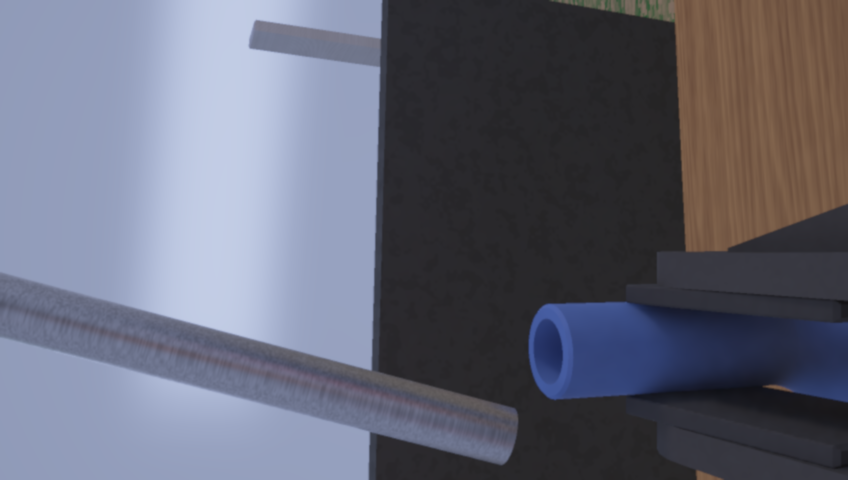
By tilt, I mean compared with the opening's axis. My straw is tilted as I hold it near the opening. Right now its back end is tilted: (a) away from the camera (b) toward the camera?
a
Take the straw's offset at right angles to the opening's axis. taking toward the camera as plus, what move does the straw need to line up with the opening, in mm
-4.0 mm
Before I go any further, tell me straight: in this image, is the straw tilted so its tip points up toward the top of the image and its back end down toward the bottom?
No
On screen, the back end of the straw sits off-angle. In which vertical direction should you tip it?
Down
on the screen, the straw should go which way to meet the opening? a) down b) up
b
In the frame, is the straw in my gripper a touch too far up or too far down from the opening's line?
down
